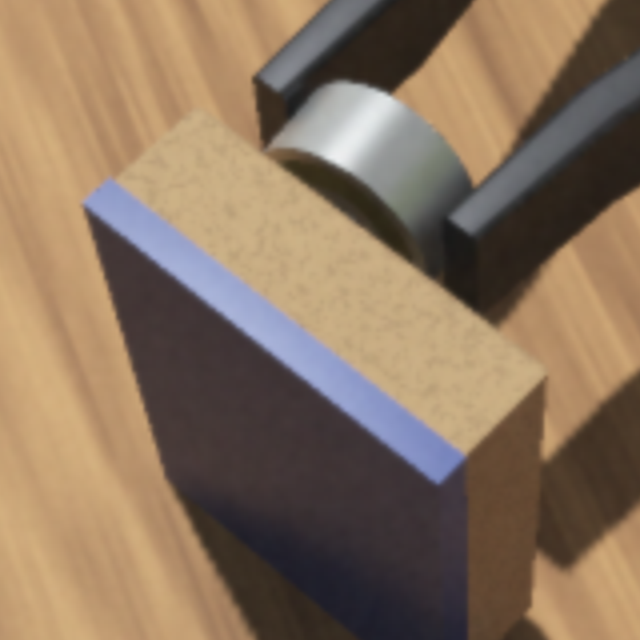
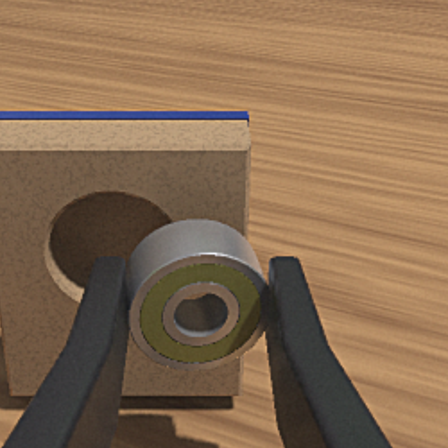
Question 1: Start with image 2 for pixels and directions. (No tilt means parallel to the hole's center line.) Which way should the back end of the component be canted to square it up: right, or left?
It should be canted left.
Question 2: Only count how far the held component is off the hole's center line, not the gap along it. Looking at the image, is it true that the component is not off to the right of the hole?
No
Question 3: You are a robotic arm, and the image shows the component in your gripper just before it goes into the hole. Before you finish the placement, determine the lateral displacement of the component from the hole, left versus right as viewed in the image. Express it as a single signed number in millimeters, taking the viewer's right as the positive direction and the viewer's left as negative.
+18.3 mm
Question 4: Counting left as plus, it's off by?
-18.3 mm
